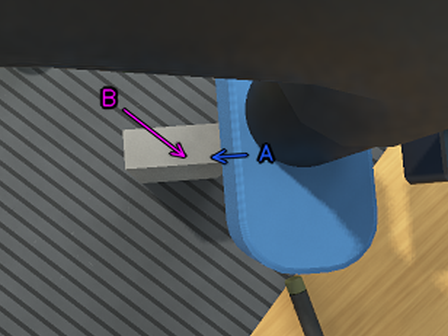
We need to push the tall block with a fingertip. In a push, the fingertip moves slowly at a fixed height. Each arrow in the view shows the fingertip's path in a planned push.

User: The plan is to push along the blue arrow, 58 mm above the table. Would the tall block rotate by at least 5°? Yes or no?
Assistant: No

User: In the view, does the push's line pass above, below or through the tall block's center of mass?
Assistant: Through it

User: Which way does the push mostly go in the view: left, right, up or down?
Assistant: left
